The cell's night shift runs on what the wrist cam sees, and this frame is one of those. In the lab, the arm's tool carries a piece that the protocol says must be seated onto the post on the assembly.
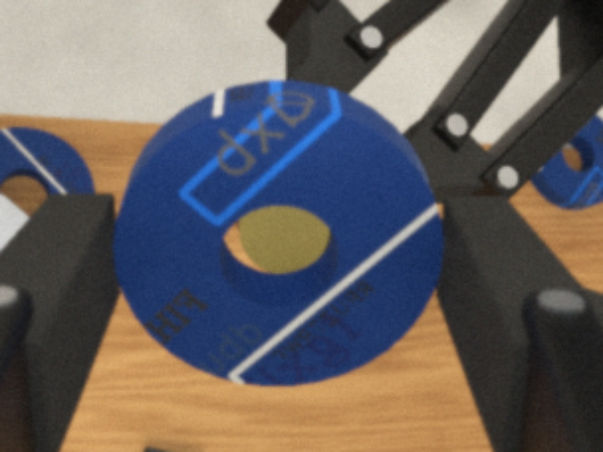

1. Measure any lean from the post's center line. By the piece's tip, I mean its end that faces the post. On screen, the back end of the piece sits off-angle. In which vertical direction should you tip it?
Up
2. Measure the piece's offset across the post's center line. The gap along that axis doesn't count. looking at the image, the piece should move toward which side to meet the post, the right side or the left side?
the right side
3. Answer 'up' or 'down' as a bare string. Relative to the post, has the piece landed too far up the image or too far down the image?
up
